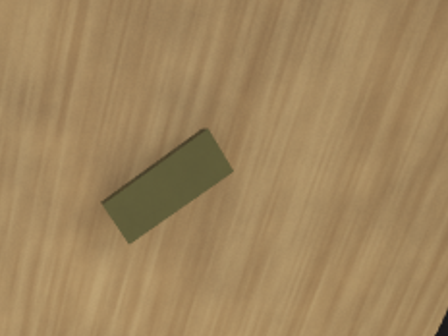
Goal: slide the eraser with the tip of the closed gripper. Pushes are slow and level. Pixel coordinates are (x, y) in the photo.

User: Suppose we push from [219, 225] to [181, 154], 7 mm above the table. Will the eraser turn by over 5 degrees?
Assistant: Yes.
